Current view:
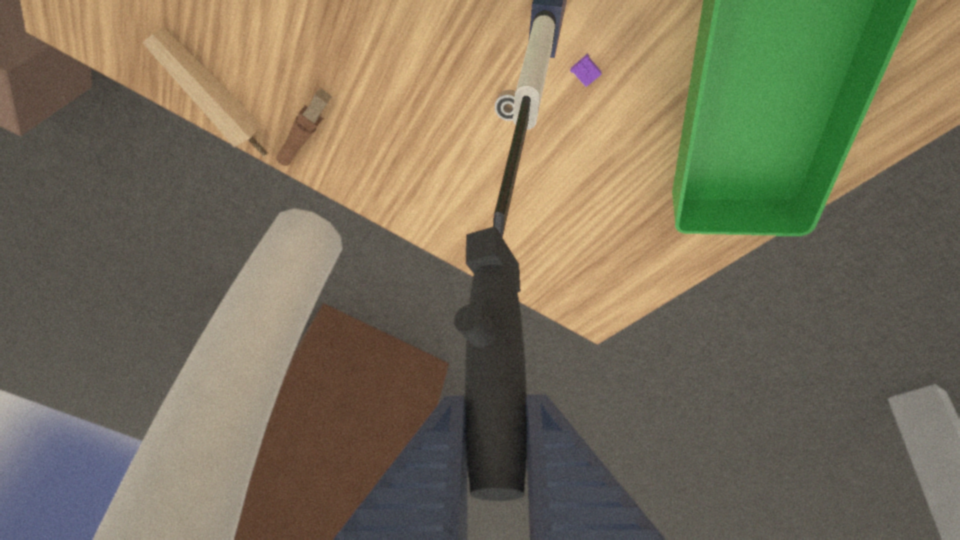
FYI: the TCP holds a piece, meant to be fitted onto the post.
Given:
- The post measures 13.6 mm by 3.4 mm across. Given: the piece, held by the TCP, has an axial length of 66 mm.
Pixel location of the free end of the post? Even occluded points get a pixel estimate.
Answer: (497, 228)
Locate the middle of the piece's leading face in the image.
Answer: (493, 249)
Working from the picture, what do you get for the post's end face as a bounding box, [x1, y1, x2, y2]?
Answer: [494, 215, 501, 241]
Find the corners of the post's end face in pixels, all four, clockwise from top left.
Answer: (495, 215), (501, 216), (499, 241), (494, 240)
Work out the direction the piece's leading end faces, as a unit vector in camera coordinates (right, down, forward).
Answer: [0.00, -0.82, 0.57]
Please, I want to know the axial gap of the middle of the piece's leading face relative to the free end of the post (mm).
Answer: 14.0 mm
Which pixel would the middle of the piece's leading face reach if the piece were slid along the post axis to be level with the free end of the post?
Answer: (502, 213)
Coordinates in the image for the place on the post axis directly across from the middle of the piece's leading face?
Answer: (489, 264)
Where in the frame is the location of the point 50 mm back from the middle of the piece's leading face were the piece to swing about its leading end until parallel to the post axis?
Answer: (454, 417)
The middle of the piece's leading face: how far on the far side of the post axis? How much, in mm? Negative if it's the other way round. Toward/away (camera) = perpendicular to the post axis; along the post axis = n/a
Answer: -7.4
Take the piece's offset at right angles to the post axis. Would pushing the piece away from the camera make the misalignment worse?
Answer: No
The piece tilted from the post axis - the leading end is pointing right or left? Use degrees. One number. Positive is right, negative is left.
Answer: -11
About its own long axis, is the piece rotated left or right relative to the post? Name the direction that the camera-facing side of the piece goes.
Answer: Left
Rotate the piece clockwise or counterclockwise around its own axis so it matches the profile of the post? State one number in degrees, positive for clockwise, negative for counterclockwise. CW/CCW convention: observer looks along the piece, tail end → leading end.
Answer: +24
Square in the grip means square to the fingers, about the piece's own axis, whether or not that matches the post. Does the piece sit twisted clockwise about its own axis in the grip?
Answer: No
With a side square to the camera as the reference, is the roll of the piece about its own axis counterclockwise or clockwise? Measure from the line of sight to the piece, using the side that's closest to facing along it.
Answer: Counterclockwise
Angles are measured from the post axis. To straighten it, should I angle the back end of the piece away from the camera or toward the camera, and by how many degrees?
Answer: Away from the camera, 2 degrees
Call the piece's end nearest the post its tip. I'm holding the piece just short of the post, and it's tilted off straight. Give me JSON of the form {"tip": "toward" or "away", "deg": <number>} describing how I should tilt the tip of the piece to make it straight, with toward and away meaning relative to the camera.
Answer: {"tip": "toward", "deg": 2}
